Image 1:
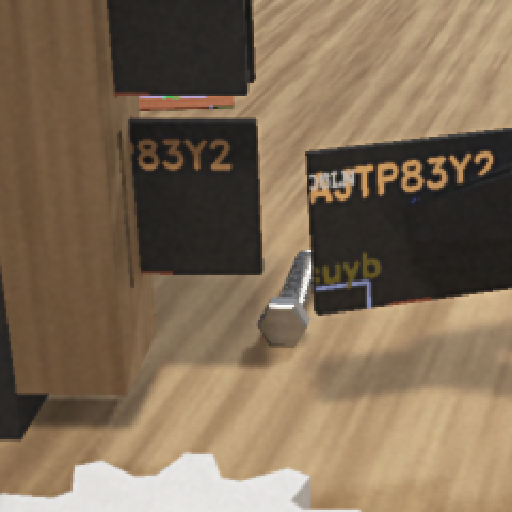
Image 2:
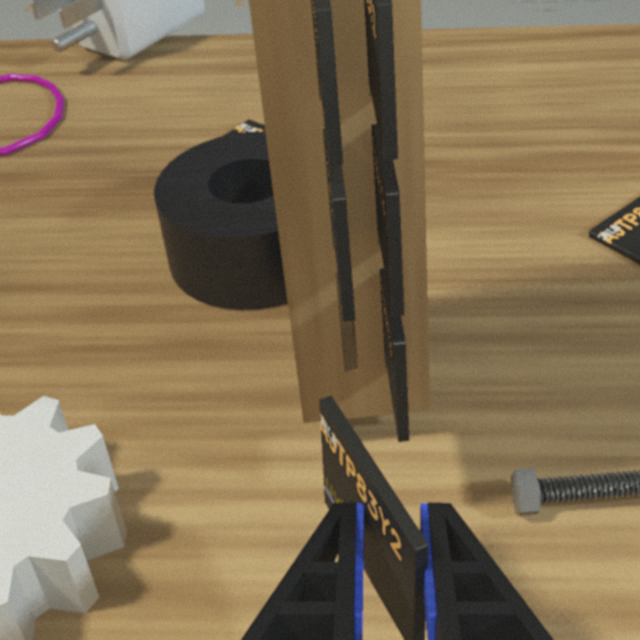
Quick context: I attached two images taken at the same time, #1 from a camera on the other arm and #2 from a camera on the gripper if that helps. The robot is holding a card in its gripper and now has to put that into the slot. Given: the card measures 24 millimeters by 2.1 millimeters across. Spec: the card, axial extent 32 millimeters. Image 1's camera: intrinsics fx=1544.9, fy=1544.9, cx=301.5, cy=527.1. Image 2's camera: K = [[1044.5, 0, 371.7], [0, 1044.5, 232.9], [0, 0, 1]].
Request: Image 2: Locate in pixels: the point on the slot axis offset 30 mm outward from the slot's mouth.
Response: [361, 448]
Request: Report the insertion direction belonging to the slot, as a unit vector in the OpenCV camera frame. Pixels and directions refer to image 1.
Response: [-0.99, -0.02, 0.10]
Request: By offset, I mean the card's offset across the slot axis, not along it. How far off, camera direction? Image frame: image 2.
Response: 1 mm too far from the camera.
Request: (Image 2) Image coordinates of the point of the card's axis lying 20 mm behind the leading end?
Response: [382, 539]
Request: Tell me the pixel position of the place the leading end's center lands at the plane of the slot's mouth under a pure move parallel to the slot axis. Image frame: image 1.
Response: [119, 234]
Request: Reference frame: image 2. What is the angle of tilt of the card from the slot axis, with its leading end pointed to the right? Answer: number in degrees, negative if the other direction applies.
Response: -21
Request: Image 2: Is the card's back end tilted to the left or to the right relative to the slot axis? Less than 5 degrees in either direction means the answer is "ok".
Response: right
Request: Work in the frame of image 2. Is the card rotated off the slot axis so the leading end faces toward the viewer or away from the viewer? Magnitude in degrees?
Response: away, 1 degree
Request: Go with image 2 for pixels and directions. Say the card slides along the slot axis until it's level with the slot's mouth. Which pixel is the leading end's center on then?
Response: [317, 332]
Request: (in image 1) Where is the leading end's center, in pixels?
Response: [311, 235]
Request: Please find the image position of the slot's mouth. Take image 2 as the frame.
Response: [347, 323]
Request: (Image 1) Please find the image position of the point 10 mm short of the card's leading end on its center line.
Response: [376, 226]
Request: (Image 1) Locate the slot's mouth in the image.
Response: [126, 213]
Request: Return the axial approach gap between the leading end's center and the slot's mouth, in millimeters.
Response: 28 mm
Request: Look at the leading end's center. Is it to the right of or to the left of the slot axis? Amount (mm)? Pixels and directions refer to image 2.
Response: left, 6 mm
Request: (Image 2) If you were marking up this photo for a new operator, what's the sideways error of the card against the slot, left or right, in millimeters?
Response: Left, 6 mm
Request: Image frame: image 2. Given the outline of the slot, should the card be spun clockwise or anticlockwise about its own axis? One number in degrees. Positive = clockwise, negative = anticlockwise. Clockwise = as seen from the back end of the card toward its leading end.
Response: -3
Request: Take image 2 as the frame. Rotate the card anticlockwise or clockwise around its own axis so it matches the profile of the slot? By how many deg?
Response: anticlockwise, 3 degrees
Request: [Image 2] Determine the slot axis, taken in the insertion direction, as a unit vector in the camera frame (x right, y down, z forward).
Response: [-0.10, -0.60, 0.79]
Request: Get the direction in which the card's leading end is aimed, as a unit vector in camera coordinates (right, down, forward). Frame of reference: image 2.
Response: [-0.44, -0.51, 0.74]
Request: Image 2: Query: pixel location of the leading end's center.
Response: [327, 450]
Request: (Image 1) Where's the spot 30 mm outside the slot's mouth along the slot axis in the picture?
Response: [325, 214]
